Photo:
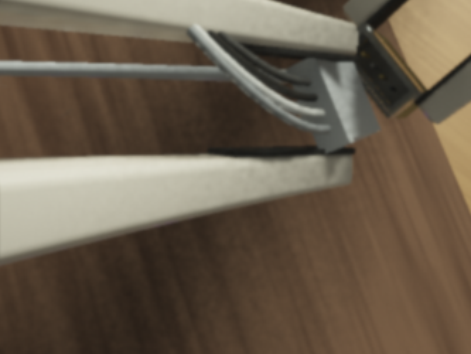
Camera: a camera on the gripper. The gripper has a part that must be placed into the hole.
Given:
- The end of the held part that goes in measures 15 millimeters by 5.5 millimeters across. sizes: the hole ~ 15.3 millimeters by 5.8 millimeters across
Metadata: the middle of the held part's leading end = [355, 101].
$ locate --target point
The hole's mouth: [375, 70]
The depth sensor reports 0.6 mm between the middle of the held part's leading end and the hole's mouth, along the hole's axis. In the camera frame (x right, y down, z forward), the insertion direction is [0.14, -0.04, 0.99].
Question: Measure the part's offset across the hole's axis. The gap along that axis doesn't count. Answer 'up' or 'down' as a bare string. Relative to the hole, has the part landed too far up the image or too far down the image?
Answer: down
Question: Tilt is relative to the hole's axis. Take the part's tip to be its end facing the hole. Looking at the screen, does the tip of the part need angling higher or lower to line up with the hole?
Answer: Lower
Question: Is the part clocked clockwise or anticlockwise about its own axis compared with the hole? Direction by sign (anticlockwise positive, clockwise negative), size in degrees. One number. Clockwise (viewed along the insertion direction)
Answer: -16
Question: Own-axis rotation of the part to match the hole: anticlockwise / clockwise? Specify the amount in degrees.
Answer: anticlockwise, 16°
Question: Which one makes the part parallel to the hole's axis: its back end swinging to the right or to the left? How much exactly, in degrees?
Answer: right, 9°
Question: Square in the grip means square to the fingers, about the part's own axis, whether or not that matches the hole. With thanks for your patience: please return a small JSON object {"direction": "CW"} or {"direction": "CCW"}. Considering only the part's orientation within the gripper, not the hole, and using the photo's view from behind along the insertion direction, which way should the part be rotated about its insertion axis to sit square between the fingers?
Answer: {"direction": "CW"}
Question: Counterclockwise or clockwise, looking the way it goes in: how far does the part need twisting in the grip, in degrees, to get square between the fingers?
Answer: clockwise, 25 degrees
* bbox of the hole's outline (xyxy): [341, 31, 410, 108]
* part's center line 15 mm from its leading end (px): [326, 104]
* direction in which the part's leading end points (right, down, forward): [0.30, -0.10, 0.95]
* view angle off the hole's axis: 11°
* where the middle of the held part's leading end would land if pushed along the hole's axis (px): [356, 101]
